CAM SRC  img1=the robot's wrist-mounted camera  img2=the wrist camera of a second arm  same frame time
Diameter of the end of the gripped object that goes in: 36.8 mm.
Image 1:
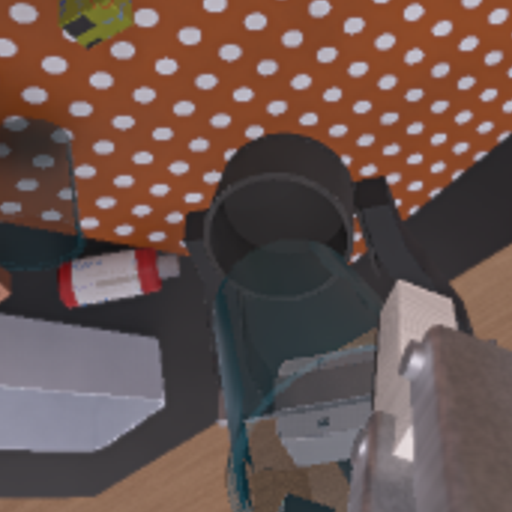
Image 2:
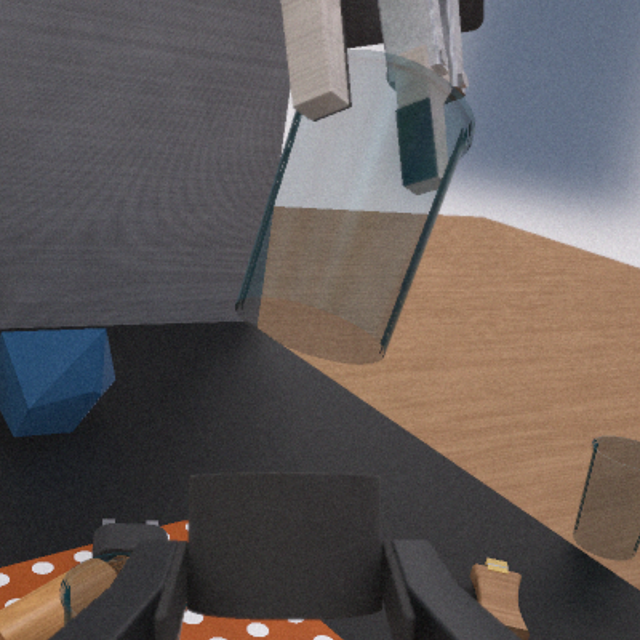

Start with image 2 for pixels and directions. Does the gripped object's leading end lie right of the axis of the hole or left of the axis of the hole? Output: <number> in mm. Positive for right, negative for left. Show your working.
Tip at (309, 332), hole at (284, 476)
Gap along the axis ≈ 33.6 mm
Pushed straight in, it lands at (309, 476)
Its miss has a component of 25.0 px right
Scale that way ≈ 4.37 px/mm
Offset = 25.0 / 4.37 = 5.7 mm
Answer: 5.7

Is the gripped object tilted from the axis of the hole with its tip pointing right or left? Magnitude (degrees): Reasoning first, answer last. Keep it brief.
Tip at (309, 332)
50 mm back along its center line: (371, 150)
If it were straight, that would be at (308, 131)
The difference has a component of 64.5 px right
At about 4.07 px/mm, that's 64.5 / 4.07 = 15.8 mm
Its rear end leans asin(15.8 / 50) = 18° that way, so its tip points left
Answer: Left, 18°

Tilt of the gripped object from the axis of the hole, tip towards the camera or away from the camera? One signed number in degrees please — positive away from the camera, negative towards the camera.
-6

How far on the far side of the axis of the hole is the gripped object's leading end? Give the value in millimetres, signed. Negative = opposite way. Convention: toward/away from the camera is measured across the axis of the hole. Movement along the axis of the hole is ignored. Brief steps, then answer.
Image 2: tip at (309, 332), hole at (284, 476)
Image 1: tip at (288, 307), hole at (278, 240)
Let g be the gap along the axis, d the offset away from image 2's camera, and s the offset to the right in image 2
s ≈ 5.7 mm
In image 2 it looks 33.6 mm out along the axis: 1.0 g - 0.04 d = 33.6
In image 1 it looks 16.1 mm out along the axis: 0.52 g - 0.79 d - 0.33 s = 16.1
Solving: g = 33.6 mm, d = -0.7 mm
Answer: -0.7
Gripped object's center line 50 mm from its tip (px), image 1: (344, 424)
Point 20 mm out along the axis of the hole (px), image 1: (271, 279)
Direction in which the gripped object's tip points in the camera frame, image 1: [-0.34, -0.30, 0.89]
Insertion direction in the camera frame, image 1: [-0.04, -0.46, 0.89]
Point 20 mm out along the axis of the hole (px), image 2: (284, 390)
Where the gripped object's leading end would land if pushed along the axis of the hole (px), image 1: (298, 238)
